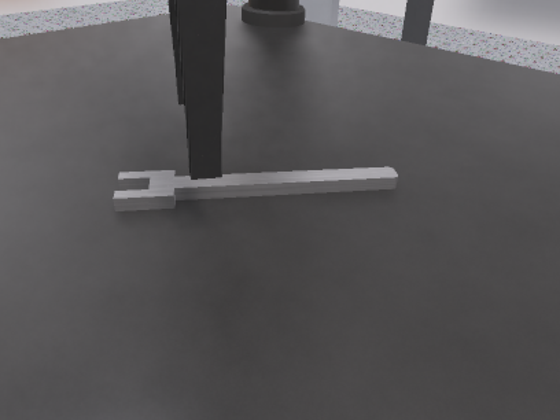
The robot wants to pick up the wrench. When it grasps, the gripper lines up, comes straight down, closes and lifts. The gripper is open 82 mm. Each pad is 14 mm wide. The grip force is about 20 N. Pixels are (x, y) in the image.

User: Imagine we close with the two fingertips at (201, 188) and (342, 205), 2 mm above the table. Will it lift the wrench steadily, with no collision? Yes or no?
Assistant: No
